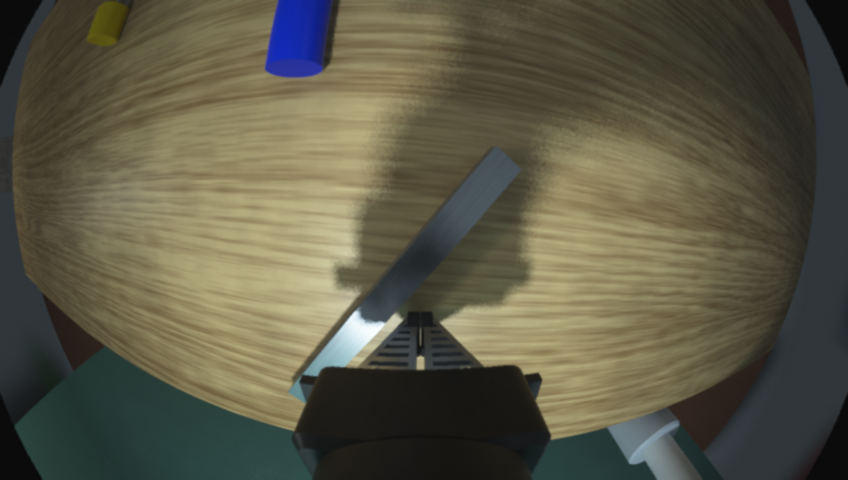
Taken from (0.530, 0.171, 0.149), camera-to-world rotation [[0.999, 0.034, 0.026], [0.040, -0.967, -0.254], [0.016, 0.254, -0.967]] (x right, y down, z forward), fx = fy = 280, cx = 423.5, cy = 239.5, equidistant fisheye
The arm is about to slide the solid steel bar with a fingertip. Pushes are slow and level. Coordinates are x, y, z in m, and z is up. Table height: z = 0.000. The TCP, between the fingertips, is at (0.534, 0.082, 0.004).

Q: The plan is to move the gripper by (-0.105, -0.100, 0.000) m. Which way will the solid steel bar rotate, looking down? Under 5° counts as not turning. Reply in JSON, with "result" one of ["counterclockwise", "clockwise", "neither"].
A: {"result": "neither"}
